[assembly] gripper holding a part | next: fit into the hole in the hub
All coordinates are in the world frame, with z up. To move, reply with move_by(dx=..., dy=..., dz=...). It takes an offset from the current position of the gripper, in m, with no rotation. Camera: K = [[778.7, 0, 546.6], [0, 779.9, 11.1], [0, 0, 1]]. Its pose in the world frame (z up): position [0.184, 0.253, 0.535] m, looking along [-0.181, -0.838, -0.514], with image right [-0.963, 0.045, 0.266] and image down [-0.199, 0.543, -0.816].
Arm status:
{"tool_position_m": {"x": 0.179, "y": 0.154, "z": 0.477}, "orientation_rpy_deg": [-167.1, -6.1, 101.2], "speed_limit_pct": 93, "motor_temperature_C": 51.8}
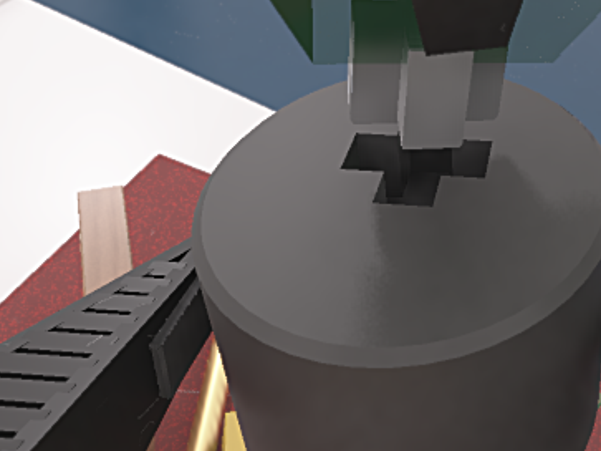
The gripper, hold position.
move_by(dx=0.000, dy=0.000, dz=0.000)
